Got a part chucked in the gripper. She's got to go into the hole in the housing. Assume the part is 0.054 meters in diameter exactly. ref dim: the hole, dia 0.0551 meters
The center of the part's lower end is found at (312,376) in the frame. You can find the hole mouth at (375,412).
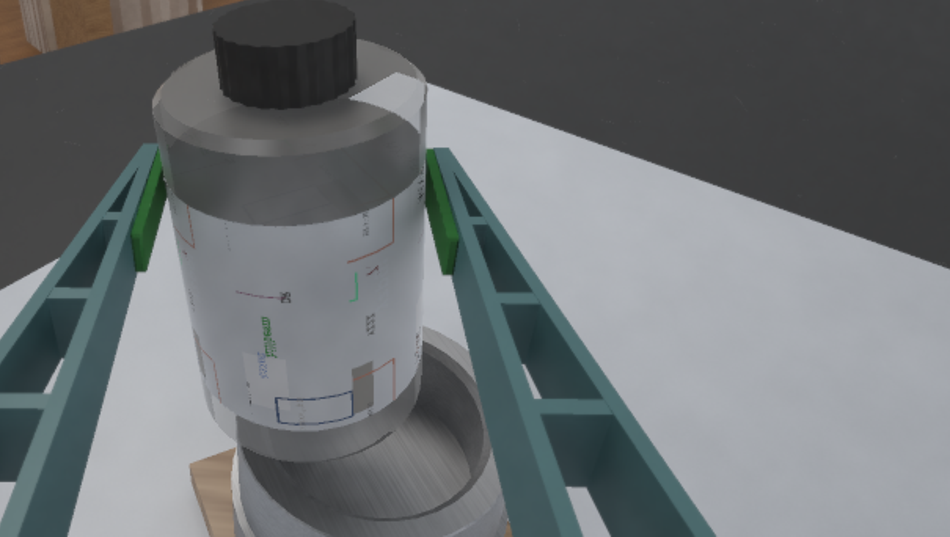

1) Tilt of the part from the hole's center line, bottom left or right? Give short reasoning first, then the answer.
Bottom at (312,376)
50 mm back along its center line: (298,210)
If it were straight, that would be at (317,215)
The difference has a component of 19.3 px left
At about 4.62 px/mm, that's 19.3 / 4.62 = 4.2 mm
Its top leans asin(4.2 / 50) = 5° that way, so its bottom points right
Answer: Right

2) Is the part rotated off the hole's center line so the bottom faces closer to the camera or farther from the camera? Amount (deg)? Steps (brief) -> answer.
If it were straight, the part would be seen about 41° from end-on
It's seen about 44° from end-on
Its top leans 44 - 41 = 3° farther from the camera, so its bottom points closer to the camera
Answer: Closer, 3°

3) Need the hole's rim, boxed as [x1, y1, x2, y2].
[267, 333, 484, 512]

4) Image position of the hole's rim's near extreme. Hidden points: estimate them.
(372,512)

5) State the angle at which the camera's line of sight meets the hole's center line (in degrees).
39°

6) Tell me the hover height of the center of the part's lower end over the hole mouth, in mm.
10.2 mm

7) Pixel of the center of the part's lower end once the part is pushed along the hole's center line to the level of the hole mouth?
(311,403)
